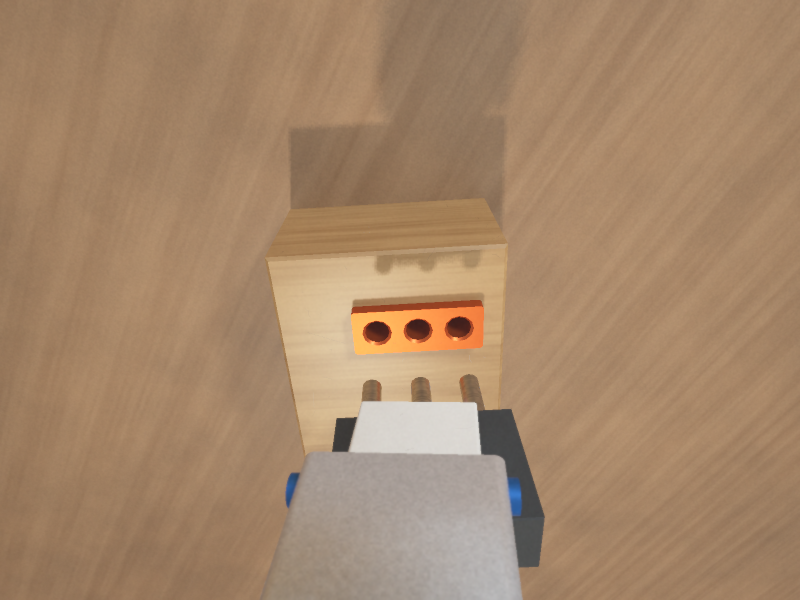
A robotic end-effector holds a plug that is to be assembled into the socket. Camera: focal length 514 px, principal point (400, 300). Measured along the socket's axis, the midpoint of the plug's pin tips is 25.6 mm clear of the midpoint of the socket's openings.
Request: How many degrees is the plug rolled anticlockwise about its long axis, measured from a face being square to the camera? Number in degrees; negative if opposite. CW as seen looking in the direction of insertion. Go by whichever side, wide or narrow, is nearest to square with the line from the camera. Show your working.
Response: Across its tip, its midline runs from (363, 387) to (477, 381)
Square to the camera, that would run from (363, 388) to (477, 380)
So it's rolled about 2° clockwise
Final answer: -2

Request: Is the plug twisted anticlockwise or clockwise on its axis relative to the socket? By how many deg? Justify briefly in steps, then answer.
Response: Across its tip, its midline runs from (363, 387) to (477, 381)
Matched to the socket, that would run from (363, 387) to (477, 381)
So it's rolled about 0°
Final answer: 0 degrees

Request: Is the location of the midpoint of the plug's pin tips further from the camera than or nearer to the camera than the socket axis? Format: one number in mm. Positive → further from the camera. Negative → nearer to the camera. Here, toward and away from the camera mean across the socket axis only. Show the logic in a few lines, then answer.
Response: Tip at (420, 384), socket at (418, 331)
Gap along the axis ≈ 25.6 mm
Pushed straight in, it lands at (416, 329)
Its miss has a component of 1.3 px nearer to the camera
Scale that way ≈ 2.9 px/mm
Offset = 1.3 / 2.9 = 0.4 mm
Final answer: -0.4

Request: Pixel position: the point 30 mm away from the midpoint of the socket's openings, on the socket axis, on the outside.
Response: (423, 397)

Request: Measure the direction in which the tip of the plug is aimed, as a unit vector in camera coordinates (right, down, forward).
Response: [-0.02, -0.48, 0.88]

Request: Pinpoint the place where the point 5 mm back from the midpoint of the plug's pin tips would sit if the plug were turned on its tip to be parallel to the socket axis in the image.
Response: (421, 397)

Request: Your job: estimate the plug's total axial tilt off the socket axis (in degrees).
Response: 0
